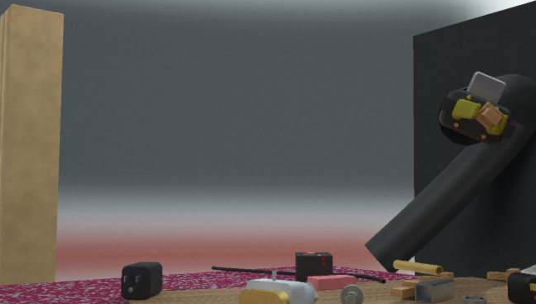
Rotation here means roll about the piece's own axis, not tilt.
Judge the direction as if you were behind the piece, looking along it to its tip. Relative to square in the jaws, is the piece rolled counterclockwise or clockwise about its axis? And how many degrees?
counterclockwise, 18 degrees
